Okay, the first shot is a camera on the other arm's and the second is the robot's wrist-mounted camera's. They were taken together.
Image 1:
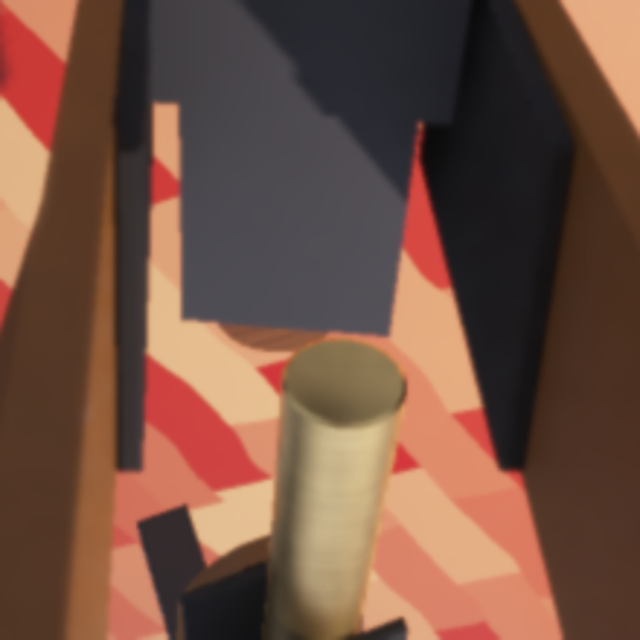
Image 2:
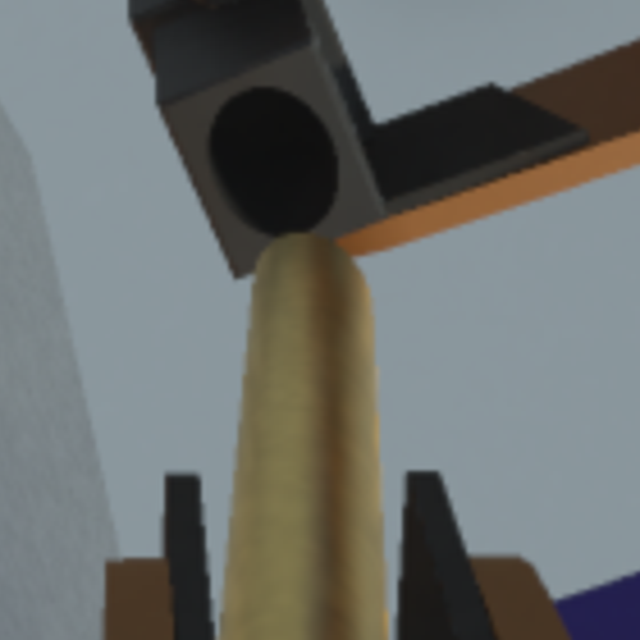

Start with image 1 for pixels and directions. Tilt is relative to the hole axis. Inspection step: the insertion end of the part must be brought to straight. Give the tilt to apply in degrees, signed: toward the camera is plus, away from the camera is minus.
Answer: -5°

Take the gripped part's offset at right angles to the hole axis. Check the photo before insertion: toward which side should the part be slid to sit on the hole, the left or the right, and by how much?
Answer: The left, 4.8 mm
